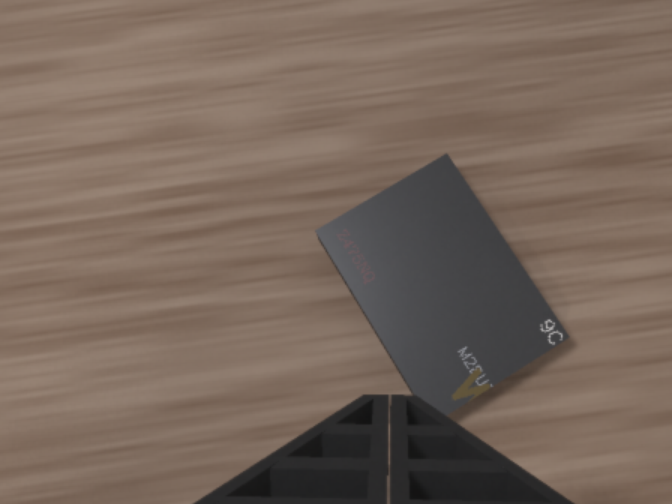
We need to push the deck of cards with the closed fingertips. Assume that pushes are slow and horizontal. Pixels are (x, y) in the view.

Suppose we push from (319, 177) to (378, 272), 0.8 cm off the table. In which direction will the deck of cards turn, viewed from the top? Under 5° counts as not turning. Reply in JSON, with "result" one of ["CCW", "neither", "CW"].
{"result": "CCW"}
